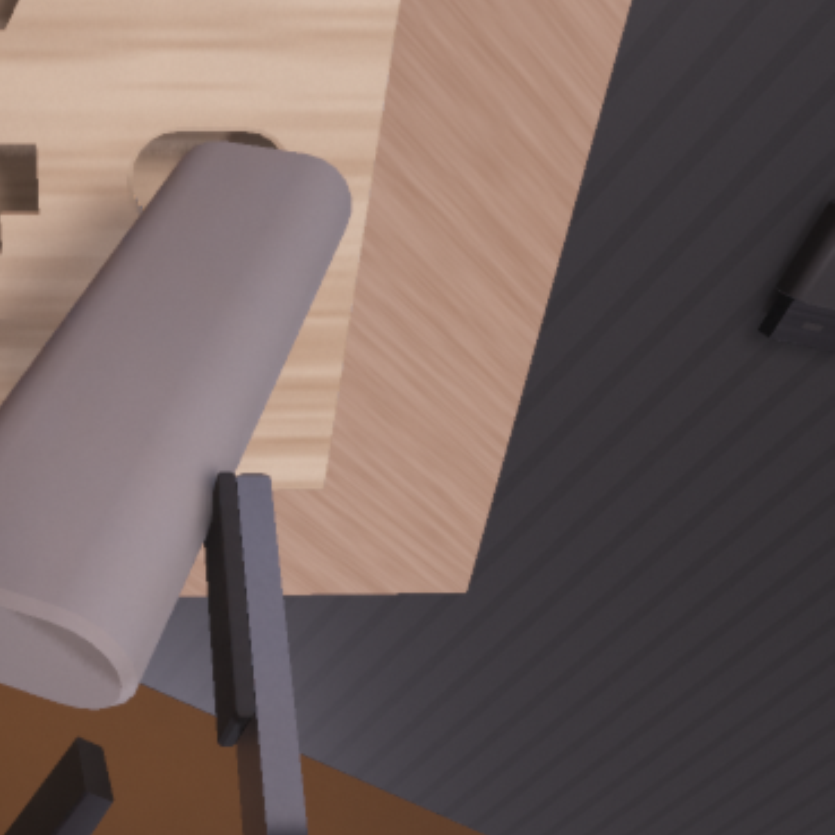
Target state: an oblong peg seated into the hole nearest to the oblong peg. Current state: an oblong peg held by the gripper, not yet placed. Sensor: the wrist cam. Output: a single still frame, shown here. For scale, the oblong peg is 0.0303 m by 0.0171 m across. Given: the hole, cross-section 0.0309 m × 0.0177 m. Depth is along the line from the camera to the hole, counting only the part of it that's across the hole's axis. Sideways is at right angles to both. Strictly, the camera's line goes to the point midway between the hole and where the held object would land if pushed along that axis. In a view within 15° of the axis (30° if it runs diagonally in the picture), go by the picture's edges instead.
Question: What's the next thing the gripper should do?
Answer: Swing the oblong peg's rear end 28 degrees right, pivoting on its tip. Shift the oblong peg 0.72 cm left and 0.33 cm away from the camera. Then slide it straight in.

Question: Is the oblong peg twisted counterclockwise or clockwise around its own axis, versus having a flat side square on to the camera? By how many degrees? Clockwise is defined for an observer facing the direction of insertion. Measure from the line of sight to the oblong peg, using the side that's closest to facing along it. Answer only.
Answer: Counterclockwise, 24 degrees
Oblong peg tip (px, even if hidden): (262, 194)
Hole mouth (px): (209, 180)
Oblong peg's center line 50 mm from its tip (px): (156, 374)
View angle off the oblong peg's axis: 31 degrees
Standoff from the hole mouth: 3.43 cm
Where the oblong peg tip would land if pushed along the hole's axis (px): (234, 145)
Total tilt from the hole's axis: 28 degrees
